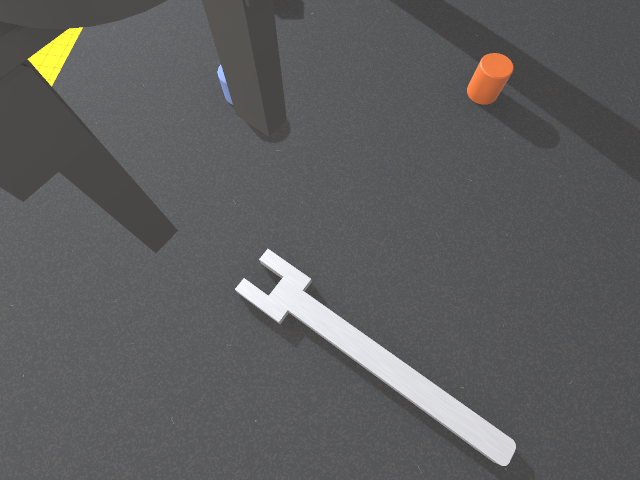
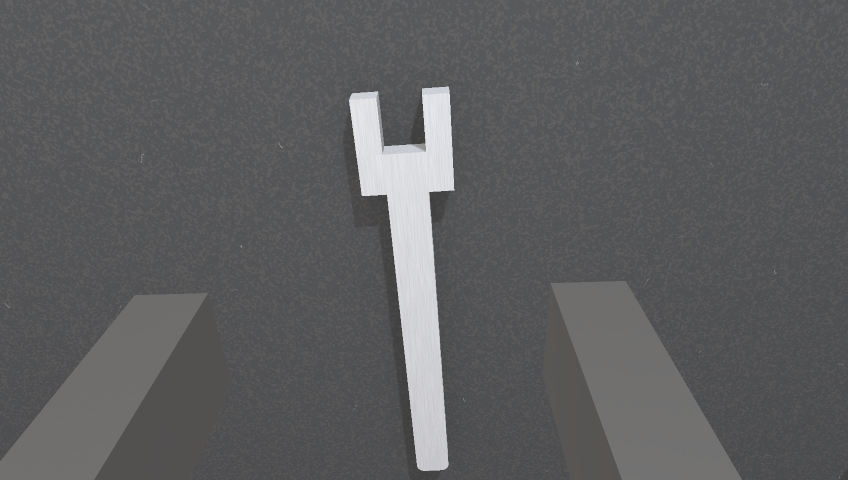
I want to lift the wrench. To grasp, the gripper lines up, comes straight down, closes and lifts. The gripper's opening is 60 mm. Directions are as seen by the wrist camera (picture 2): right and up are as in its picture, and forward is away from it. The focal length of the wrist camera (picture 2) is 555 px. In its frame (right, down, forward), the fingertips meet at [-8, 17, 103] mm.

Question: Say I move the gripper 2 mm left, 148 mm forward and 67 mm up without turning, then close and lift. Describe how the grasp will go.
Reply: It swings in the fingers, since they grip too far from its center of mass.

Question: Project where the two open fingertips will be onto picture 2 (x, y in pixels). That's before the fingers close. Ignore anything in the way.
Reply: [336, 131] and [468, 127]

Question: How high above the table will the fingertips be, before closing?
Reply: 5 mm

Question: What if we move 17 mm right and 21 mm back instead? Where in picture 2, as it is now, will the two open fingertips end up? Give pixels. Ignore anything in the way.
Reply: [285, 362] and [696, 351]

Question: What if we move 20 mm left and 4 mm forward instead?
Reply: [128, 333] and [438, 324]
